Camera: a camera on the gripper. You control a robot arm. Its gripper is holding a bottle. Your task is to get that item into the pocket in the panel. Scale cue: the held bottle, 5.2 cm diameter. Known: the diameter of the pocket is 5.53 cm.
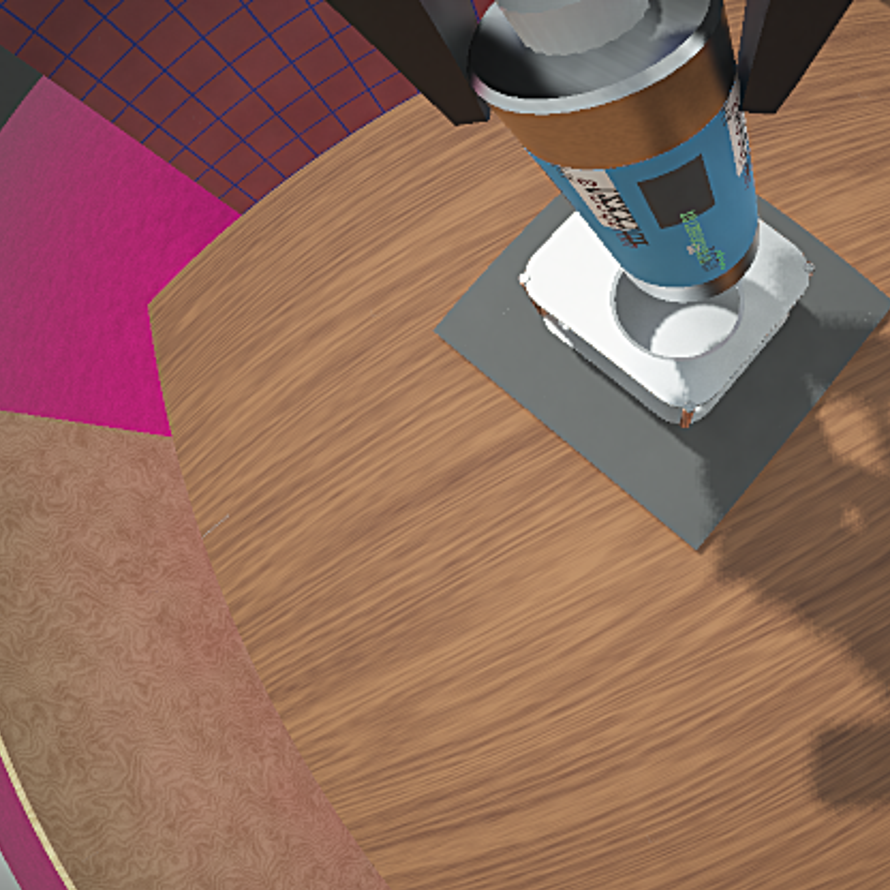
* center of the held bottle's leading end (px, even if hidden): (688, 238)
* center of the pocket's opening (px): (677, 297)
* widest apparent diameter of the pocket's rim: 126 px
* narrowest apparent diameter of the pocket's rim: 113 px
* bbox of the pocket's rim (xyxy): [614, 242, 740, 356]
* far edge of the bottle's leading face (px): (692, 183)
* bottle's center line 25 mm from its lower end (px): (674, 206)
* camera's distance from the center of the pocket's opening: 24.7 cm
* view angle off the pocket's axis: 23 degrees
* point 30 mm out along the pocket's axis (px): (680, 268)
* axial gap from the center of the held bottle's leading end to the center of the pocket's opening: 46.0 mm
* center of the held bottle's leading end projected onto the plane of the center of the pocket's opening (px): (682, 287)

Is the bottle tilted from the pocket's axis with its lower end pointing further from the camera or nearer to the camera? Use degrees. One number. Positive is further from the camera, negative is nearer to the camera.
4

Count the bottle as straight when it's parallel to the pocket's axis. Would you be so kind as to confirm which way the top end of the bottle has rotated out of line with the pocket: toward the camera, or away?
Toward

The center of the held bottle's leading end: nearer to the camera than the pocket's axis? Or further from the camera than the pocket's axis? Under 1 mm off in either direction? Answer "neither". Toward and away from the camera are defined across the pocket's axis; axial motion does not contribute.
further

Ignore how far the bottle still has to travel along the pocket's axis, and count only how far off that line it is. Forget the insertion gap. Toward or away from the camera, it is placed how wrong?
Too far away from the camera

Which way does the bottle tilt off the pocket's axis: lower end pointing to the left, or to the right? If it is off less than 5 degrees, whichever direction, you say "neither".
right
